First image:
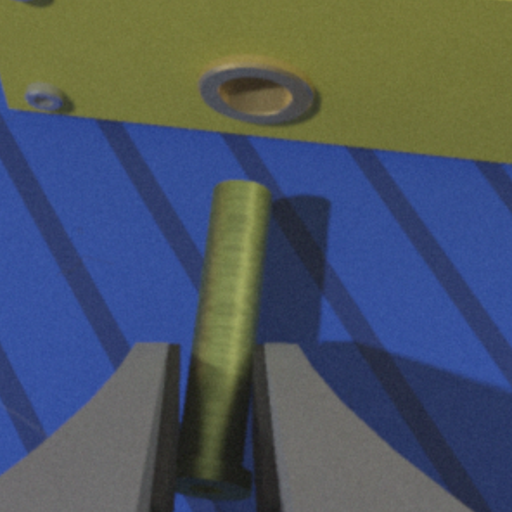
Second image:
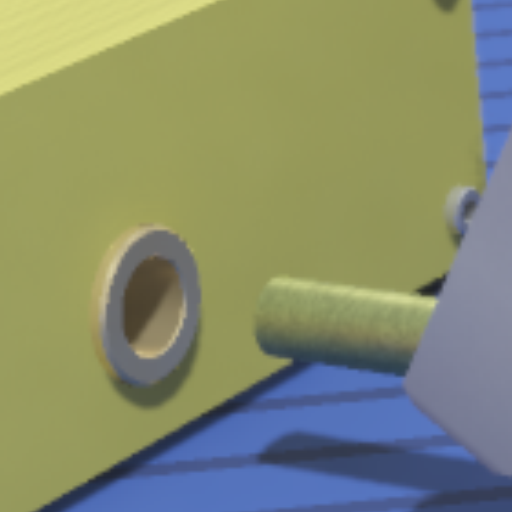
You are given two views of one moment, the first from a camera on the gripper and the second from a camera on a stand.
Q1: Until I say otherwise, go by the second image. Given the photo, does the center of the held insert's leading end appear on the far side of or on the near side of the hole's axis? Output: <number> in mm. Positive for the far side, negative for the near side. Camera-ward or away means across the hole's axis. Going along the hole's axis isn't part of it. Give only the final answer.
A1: -0.3
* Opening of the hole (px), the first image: (254, 96)
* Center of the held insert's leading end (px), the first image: (242, 193)
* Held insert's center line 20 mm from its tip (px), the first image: (221, 361)
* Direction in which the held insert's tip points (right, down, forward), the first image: [0.12, -0.87, 0.48]
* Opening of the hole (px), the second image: (154, 306)
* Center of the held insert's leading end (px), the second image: (278, 316)
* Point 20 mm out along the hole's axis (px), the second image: (343, 334)
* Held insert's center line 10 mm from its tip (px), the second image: (375, 330)
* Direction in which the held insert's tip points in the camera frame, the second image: [-0.84, -0.13, 0.53]
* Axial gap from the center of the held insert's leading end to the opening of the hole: 13.3 mm
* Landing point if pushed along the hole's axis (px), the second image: (153, 298)
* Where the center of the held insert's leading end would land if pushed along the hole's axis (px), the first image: (255, 93)

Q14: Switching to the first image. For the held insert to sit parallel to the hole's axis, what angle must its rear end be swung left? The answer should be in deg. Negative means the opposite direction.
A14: 0
